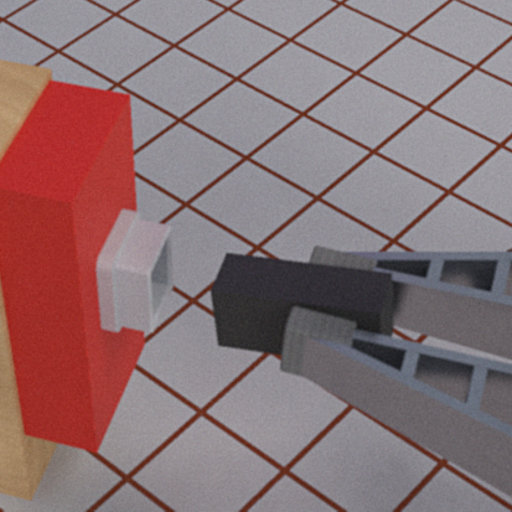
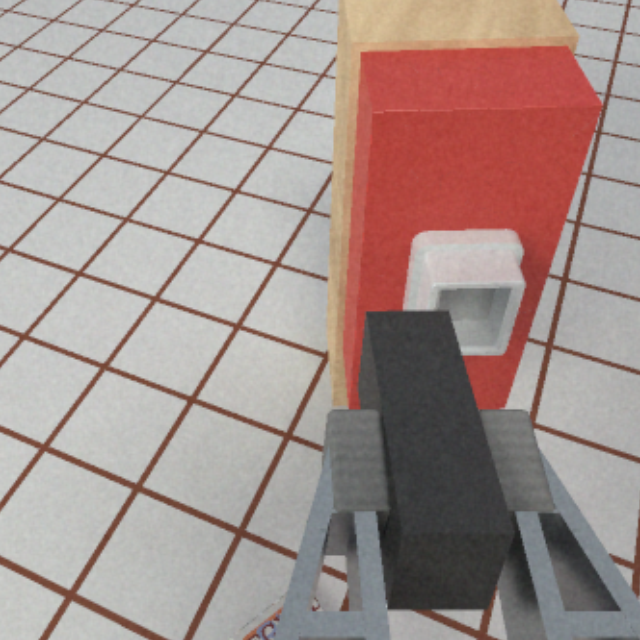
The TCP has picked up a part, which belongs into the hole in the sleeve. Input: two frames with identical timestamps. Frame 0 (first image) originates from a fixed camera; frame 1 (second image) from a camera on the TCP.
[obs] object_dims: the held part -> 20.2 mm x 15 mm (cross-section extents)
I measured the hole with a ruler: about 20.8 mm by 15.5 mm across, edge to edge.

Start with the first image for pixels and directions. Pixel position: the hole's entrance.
(161, 279)

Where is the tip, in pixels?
(222, 299)

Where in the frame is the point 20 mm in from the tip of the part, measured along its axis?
(295, 309)

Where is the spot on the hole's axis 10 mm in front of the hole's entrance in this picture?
(195, 286)

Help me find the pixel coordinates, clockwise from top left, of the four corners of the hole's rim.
(169, 236), (171, 285), (154, 323), (152, 273)

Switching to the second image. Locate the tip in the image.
(401, 350)

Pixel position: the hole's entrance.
(470, 321)

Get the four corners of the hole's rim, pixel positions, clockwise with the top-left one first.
(442, 291), (513, 290), (496, 349), (431, 350)

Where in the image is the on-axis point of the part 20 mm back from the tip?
(419, 436)

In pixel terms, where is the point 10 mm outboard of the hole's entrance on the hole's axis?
(479, 356)

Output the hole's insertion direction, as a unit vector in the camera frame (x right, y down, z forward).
[0.00, -0.68, 0.73]

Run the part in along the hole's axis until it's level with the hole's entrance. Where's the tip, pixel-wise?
(385, 259)

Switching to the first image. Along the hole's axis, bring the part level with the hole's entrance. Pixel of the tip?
(135, 280)

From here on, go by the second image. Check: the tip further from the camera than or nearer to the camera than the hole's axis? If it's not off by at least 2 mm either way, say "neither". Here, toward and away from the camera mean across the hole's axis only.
nearer

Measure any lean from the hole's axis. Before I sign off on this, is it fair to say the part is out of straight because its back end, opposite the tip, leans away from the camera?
No

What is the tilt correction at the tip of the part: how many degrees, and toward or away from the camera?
6° toward the camera

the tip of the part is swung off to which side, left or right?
left

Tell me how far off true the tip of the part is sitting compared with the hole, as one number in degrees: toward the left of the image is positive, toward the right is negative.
2°

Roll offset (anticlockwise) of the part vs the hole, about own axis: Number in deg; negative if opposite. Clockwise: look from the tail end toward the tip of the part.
-2

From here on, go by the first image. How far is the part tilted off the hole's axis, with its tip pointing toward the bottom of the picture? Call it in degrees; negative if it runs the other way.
4

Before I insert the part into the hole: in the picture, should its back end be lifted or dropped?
Dropped

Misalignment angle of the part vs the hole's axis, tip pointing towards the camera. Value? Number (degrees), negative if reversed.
-4

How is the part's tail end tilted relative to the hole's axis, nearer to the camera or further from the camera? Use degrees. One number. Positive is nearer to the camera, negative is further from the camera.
4
